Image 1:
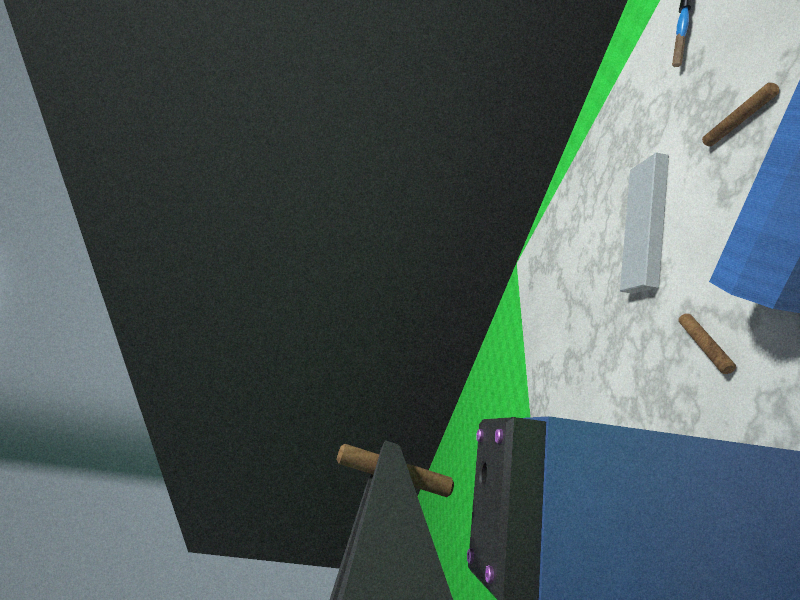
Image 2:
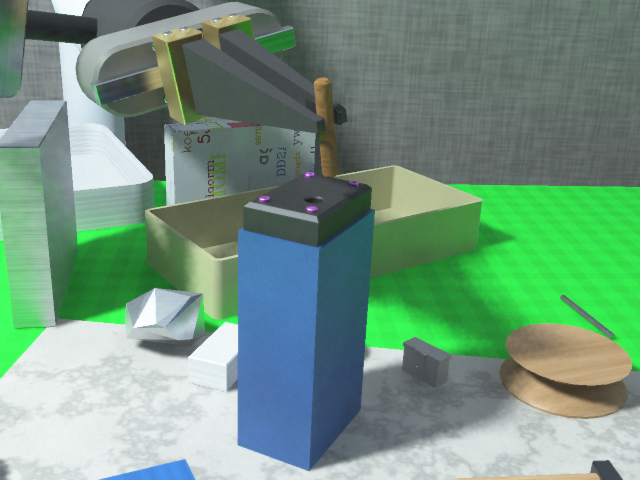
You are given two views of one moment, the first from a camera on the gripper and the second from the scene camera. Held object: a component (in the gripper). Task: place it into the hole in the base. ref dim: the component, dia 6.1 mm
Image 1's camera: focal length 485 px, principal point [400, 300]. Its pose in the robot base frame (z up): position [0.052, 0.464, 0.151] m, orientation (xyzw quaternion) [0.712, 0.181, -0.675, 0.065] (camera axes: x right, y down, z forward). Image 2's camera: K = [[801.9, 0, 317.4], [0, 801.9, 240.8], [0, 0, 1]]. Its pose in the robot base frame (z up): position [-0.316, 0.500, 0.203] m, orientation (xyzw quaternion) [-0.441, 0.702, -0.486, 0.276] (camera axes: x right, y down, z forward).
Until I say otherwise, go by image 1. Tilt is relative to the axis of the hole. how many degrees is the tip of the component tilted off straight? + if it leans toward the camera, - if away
-4.0°
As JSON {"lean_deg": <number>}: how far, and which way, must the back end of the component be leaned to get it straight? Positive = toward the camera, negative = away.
{"lean_deg": -4.0}
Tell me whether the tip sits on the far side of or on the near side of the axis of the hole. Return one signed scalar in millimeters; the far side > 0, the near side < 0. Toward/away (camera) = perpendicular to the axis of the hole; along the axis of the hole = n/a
3.9
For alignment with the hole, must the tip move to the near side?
yes
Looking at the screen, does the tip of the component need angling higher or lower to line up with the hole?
Higher
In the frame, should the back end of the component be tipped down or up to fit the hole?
down
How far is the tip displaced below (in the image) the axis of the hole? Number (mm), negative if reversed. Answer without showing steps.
5.2
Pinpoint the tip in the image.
[451, 488]
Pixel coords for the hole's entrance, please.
[483, 474]
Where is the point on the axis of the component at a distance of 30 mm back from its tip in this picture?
[359, 459]
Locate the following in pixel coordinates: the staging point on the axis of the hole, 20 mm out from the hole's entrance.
[419, 465]
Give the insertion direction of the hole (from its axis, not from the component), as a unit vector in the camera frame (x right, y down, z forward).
[0.98, 0.15, 0.08]
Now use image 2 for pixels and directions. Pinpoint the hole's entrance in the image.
[314, 199]
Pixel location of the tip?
[330, 175]
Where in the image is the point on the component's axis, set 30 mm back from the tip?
[323, 97]
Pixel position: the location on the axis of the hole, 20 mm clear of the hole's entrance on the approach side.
[316, 147]
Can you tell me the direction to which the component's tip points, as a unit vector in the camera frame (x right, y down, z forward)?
[0.09, 0.87, 0.49]
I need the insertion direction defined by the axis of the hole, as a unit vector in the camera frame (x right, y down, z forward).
[-0.04, 0.93, 0.38]
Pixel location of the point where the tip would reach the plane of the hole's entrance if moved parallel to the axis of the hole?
[329, 197]
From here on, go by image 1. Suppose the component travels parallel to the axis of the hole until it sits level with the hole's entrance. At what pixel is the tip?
[478, 491]
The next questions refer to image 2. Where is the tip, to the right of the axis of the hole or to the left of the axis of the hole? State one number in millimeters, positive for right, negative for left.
5.6
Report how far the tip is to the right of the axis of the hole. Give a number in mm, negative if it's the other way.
5.6
